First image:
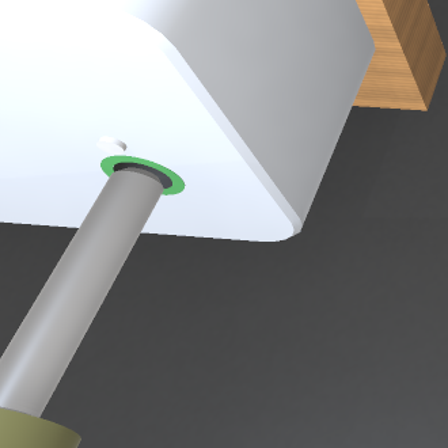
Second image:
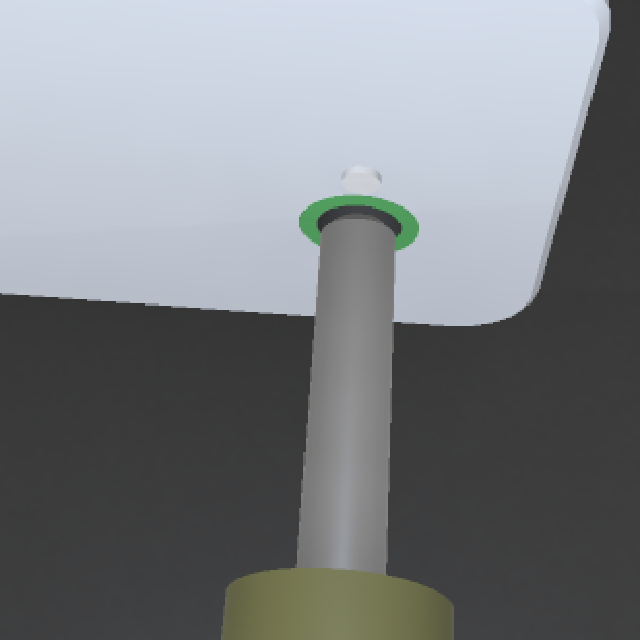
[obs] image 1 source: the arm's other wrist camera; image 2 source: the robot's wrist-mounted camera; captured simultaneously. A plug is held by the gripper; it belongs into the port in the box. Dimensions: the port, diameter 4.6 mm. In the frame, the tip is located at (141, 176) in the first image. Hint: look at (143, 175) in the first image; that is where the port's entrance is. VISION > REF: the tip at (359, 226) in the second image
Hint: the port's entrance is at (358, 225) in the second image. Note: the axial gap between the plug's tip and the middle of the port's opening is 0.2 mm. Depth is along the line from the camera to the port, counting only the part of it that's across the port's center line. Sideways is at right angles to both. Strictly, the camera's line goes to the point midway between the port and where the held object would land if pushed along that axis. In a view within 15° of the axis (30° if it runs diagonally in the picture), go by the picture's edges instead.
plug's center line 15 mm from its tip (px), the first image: (27, 375)
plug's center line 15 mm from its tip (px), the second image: (343, 529)
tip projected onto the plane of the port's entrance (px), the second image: (359, 224)
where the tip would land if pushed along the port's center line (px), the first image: (142, 174)
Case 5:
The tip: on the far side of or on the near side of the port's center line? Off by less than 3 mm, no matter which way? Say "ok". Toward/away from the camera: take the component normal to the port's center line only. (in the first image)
ok
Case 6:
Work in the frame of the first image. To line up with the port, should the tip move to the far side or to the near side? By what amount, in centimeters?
0.0 cm
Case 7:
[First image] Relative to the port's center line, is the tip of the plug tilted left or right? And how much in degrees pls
0°
